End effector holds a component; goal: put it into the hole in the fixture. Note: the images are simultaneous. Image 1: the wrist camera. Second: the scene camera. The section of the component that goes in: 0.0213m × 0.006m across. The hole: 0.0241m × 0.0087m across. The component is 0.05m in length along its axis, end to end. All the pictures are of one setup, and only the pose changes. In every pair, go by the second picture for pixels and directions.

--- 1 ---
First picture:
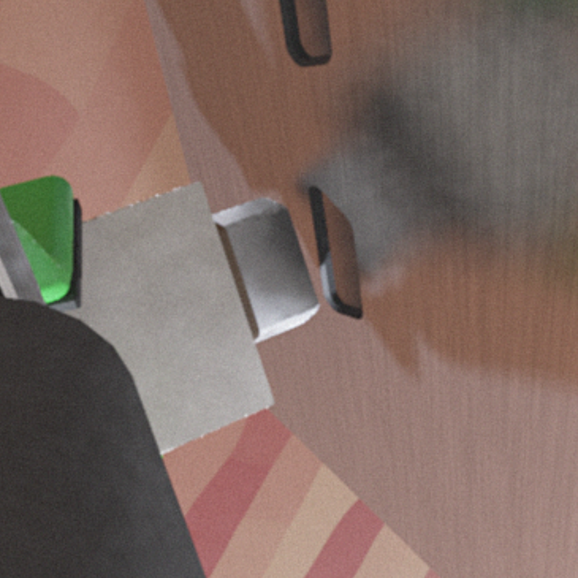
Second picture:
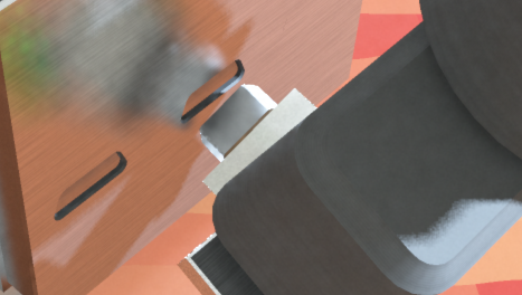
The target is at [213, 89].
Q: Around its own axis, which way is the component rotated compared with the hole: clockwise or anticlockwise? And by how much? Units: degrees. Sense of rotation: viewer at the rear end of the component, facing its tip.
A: 32° anticlockwise
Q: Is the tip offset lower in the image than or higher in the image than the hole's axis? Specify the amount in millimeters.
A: 2.9 mm lower

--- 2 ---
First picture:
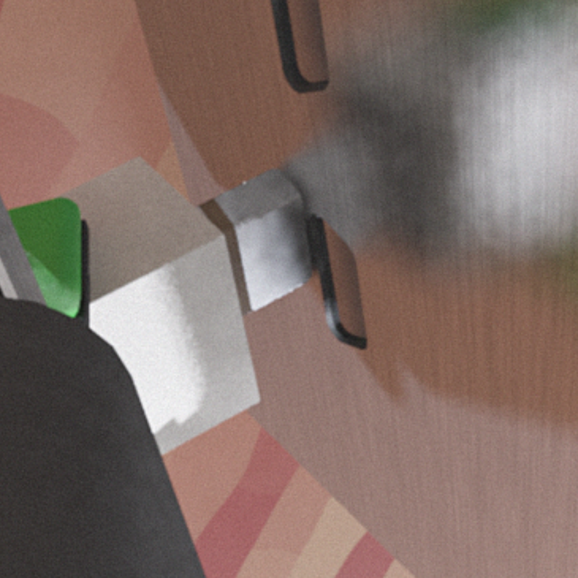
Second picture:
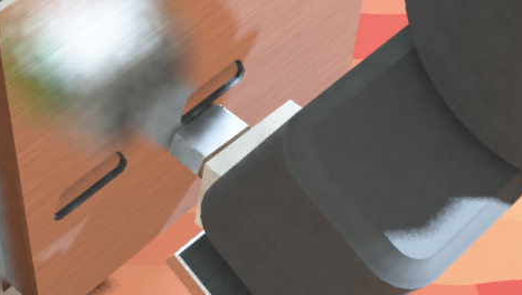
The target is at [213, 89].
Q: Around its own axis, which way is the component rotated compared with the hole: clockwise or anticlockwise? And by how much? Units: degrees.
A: 3° clockwise
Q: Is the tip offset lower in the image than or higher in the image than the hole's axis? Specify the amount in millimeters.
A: 10.7 mm lower

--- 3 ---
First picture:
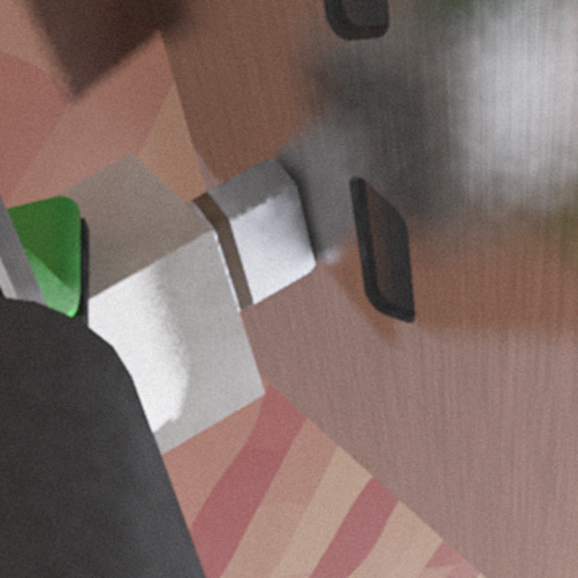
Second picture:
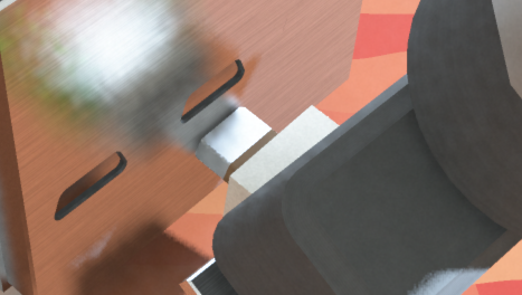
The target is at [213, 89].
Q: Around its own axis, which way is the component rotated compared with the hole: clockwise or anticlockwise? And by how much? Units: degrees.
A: 3° anticlockwise
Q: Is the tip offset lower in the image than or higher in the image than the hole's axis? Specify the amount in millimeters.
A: 7.8 mm lower

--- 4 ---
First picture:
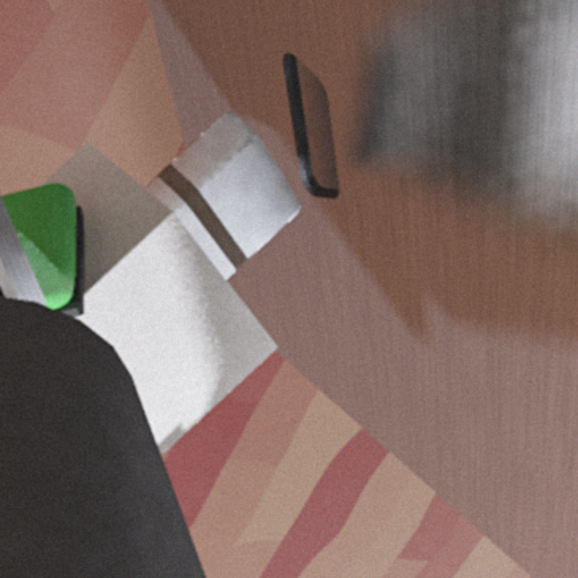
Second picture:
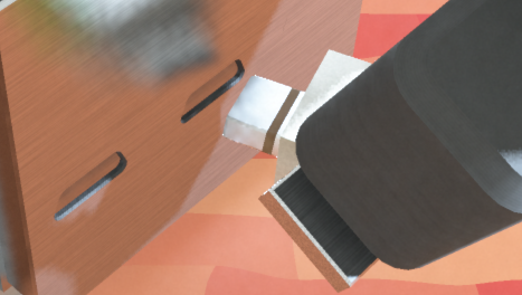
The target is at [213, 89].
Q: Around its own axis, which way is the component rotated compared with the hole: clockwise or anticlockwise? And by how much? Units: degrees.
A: 0°
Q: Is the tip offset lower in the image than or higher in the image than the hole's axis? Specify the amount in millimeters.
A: 0.8 mm higher

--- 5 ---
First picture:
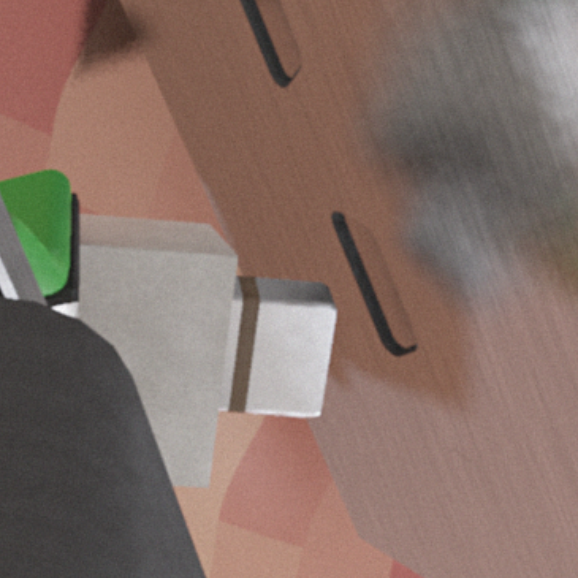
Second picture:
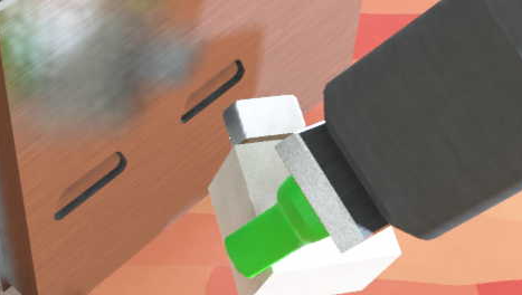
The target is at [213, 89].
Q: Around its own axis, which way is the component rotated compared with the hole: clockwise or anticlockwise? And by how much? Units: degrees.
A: 5° clockwise
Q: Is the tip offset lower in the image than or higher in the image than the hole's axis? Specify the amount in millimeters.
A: 4.1 mm higher
